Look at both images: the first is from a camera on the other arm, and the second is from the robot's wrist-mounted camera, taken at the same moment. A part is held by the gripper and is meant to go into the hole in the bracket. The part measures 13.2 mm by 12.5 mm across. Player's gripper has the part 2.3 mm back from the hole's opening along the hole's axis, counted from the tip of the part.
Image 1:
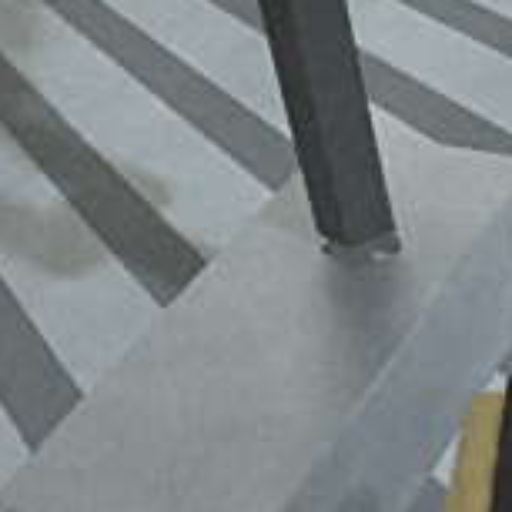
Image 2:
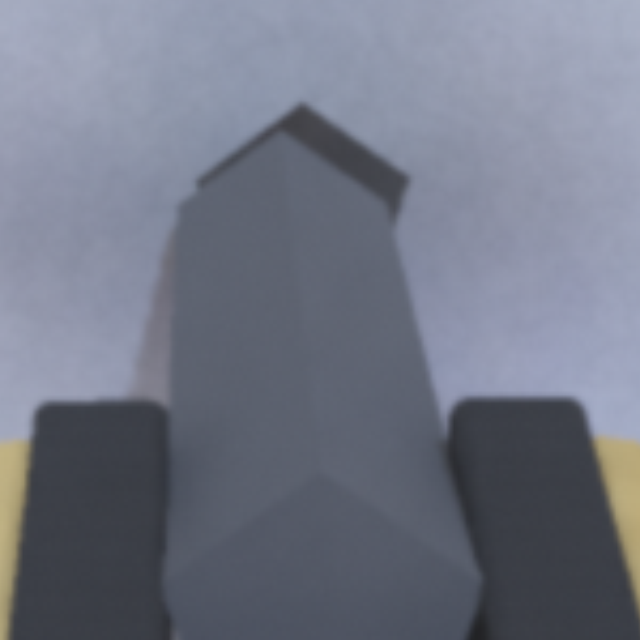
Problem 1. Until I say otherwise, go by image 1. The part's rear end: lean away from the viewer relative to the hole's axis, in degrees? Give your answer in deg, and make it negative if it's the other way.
2

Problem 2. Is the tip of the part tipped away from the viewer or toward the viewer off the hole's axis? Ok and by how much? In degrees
toward, 2°

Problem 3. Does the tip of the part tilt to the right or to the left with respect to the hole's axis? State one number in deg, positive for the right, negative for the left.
3

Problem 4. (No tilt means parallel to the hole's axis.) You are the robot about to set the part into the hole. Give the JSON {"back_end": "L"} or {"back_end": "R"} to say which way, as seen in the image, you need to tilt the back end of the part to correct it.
{"back_end": "R"}

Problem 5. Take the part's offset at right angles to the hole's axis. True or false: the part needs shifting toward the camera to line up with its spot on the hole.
True

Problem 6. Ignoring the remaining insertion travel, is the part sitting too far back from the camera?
Yes.
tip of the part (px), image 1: [359, 224]
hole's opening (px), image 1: [362, 242]
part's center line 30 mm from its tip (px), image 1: [320, 60]
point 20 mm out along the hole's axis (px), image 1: [343, 137]
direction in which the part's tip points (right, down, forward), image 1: [0.12, 0.82, 0.56]
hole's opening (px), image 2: [303, 213]
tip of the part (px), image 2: [281, 237]
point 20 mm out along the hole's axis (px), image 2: [314, 273]
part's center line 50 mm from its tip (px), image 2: [307, 489]
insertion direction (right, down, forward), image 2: [0.05, -0.11, 0.99]
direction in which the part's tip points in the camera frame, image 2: [0.05, -0.17, 0.98]
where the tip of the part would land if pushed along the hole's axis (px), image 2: [280, 231]
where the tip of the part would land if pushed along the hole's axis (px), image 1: [361, 235]
